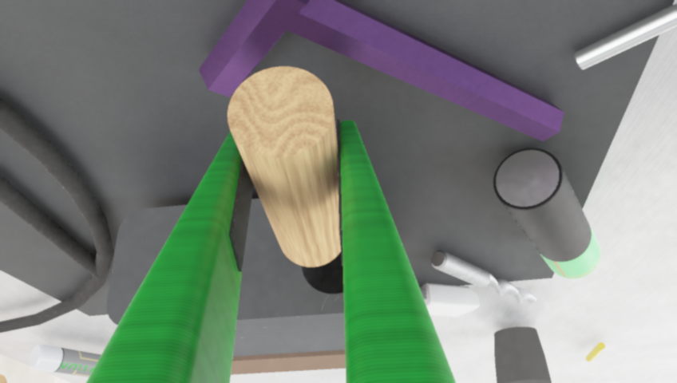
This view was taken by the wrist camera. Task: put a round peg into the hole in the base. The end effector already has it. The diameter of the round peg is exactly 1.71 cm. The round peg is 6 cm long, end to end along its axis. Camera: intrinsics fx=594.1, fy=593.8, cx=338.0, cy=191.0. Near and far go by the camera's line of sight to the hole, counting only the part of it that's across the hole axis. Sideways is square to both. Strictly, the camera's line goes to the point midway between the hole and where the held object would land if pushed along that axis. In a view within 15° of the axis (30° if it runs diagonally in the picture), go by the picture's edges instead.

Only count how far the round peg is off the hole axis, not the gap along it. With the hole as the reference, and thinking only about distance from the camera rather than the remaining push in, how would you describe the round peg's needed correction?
Closer to the camera
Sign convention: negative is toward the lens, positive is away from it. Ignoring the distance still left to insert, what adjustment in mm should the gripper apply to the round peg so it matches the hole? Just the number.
-4
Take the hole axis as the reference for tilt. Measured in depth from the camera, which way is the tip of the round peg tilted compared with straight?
Away from the camera
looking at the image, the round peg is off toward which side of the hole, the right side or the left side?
the left side
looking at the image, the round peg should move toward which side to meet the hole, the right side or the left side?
the right side
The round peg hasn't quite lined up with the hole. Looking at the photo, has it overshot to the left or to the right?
It has overshot to the left.
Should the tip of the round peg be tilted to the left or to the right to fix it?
The tip should be tilted to the right.
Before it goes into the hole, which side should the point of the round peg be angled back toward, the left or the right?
It should be angled back toward the right.
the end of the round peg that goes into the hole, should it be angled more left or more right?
right
